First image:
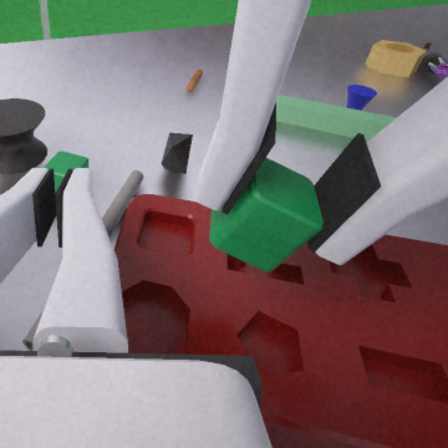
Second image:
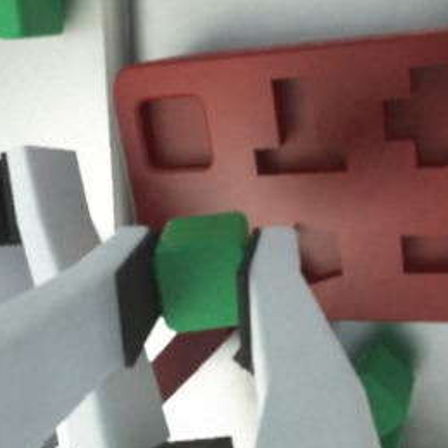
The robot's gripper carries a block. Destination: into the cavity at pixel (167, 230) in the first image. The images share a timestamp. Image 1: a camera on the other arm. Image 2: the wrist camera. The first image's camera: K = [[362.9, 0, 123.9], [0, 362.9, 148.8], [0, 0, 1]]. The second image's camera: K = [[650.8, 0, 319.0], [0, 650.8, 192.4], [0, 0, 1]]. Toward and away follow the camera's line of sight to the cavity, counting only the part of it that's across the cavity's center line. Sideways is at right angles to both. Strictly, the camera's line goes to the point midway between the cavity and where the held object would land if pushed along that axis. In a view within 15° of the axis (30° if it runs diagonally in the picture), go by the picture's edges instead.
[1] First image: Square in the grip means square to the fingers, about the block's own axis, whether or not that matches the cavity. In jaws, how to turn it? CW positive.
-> +5°
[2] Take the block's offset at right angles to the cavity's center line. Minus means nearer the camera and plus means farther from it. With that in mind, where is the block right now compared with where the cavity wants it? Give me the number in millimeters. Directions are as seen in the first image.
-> -21.5 mm
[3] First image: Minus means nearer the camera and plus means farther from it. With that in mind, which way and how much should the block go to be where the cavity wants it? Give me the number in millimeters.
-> +21.5 mm
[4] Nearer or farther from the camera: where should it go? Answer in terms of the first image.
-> farther
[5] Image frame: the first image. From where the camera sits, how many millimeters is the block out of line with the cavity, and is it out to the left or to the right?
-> 22.7 mm, to the right
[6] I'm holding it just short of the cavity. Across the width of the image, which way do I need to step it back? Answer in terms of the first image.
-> To the left.
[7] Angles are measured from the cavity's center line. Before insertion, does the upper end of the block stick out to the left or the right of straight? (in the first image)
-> right
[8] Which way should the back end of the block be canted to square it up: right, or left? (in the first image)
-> It should be canted left.
